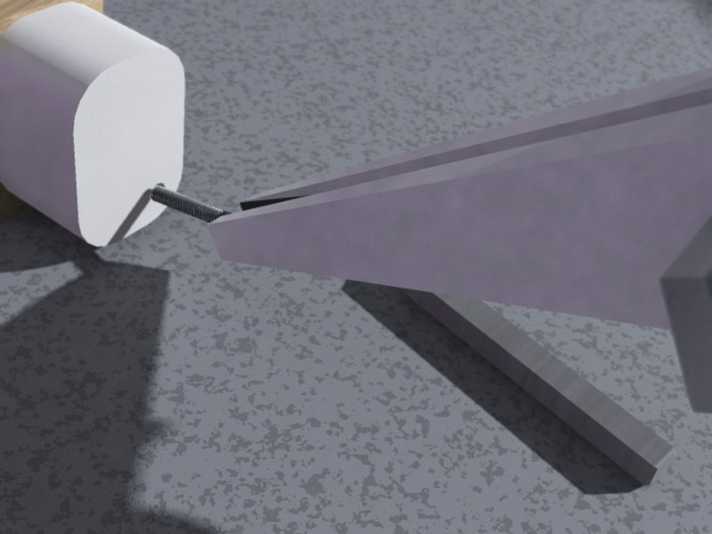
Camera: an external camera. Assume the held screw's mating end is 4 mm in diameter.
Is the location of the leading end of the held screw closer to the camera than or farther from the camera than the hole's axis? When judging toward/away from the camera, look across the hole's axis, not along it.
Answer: Closer
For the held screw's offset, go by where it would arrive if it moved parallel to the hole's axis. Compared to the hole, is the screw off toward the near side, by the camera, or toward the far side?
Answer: Toward the near side, 3 mm.
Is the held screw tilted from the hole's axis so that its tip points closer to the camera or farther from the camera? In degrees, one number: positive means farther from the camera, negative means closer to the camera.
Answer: 5
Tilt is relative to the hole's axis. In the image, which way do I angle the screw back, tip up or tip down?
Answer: Tip up
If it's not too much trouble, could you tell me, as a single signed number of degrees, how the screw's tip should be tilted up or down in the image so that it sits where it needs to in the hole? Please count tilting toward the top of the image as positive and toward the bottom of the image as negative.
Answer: +8°
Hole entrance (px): (157, 192)
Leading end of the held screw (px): (155, 192)
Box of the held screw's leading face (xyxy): [149, 184, 161, 200]
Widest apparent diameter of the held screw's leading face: 17 px
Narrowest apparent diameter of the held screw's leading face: 11 px
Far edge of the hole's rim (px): (162, 195)
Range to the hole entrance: 23.9 cm
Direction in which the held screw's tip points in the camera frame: [-0.83, -0.32, 0.46]
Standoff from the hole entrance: 1 mm
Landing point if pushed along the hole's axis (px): (151, 190)
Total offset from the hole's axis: 3 mm
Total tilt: 9°
